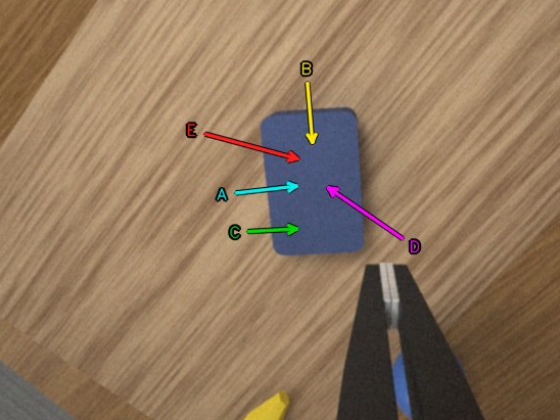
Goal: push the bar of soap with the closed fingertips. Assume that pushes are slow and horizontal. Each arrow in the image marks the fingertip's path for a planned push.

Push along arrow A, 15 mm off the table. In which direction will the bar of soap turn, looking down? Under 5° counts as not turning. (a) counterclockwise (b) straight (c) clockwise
b
